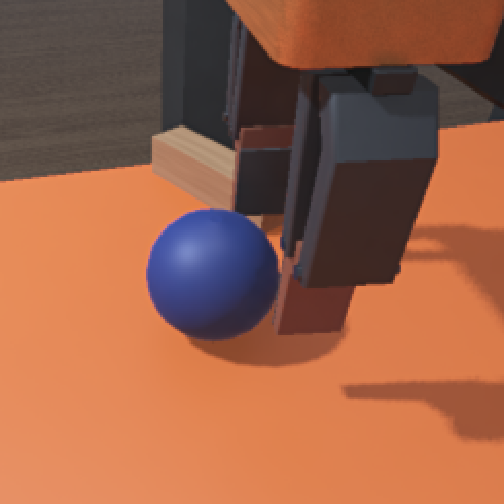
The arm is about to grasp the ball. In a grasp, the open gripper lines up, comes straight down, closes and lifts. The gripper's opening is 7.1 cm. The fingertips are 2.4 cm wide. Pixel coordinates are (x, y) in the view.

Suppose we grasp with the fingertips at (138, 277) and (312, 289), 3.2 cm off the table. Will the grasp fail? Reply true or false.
false
